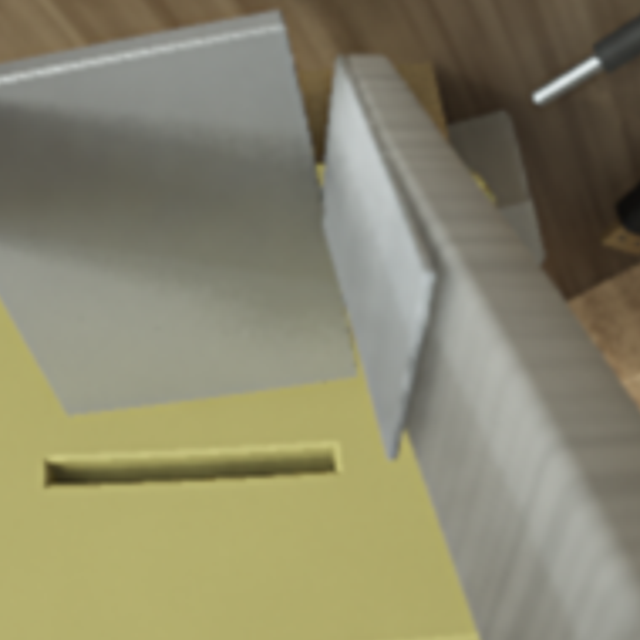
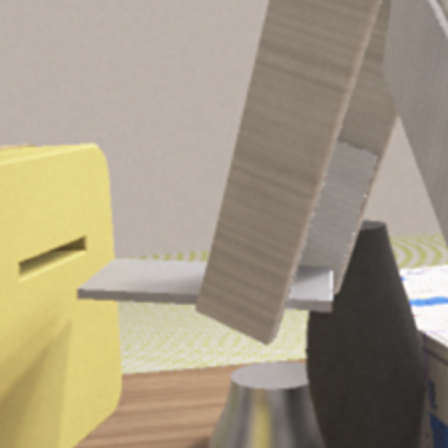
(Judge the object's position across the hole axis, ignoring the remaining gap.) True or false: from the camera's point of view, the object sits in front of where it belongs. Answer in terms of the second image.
True
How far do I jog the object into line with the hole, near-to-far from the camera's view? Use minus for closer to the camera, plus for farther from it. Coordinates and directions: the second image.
+2.5 mm
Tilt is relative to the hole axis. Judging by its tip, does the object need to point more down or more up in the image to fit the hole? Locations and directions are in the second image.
down
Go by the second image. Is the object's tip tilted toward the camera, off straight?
Yes.
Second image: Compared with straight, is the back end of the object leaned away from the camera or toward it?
Away from the camera
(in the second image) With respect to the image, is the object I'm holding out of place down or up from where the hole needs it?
down
